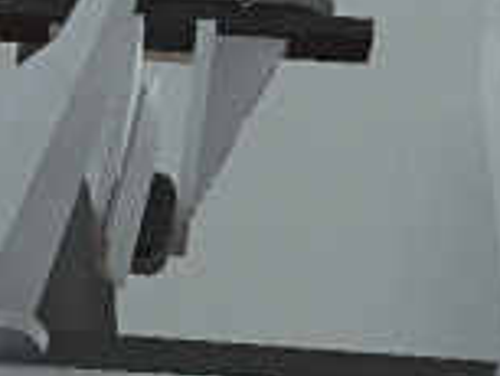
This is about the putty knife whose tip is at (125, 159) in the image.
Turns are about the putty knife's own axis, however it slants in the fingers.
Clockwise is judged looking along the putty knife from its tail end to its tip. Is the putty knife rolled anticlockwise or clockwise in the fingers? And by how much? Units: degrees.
anticlockwise, 7 degrees
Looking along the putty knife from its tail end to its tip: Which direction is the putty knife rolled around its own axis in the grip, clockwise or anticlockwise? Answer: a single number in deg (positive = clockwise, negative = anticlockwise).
-7
